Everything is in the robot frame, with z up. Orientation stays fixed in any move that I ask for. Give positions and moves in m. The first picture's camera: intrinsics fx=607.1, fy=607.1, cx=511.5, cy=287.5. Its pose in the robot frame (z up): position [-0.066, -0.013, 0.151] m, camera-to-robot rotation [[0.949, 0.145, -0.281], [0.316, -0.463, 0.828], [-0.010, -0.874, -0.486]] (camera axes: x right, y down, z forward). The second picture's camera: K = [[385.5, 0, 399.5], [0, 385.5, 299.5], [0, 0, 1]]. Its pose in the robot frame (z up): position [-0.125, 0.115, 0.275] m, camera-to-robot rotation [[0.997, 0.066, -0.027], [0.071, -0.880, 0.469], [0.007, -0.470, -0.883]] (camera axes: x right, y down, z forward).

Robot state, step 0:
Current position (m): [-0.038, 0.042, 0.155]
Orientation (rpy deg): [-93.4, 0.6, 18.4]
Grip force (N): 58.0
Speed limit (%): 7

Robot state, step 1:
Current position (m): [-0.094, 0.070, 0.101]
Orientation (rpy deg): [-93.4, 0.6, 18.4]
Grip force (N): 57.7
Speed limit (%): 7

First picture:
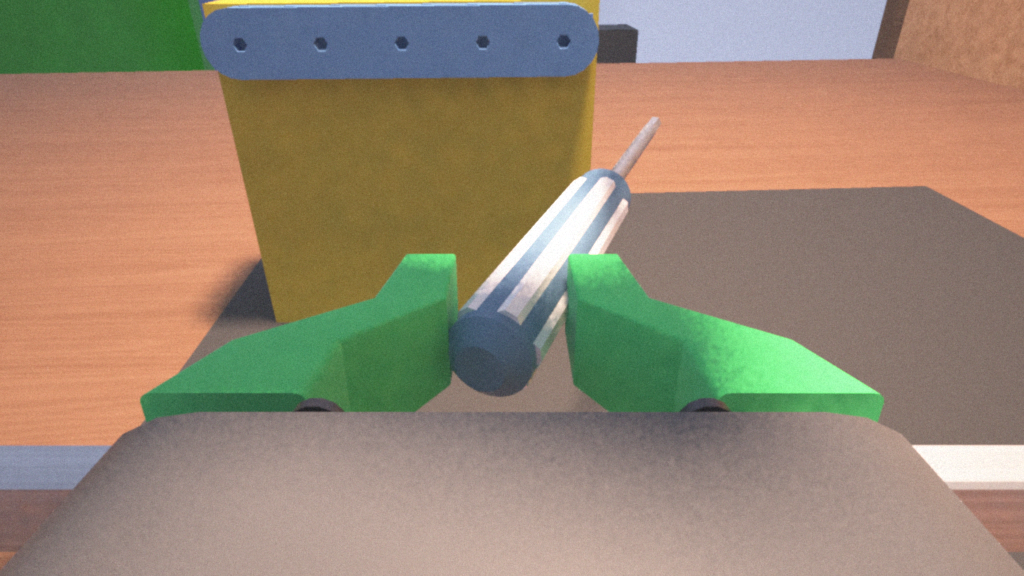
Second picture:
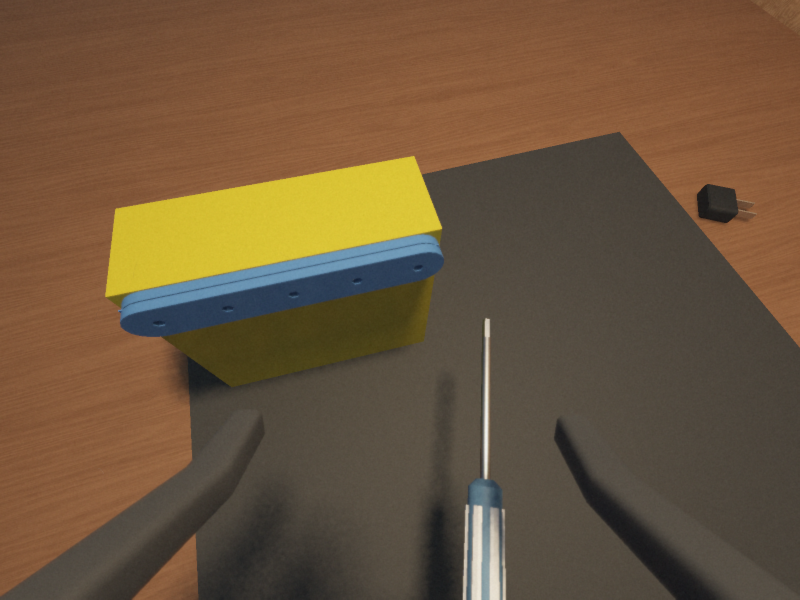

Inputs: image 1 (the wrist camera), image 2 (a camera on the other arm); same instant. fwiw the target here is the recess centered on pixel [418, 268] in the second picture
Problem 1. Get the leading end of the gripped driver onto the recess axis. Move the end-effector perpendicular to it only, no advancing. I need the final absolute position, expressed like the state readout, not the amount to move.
[-0.122, 0.061, 0.124]
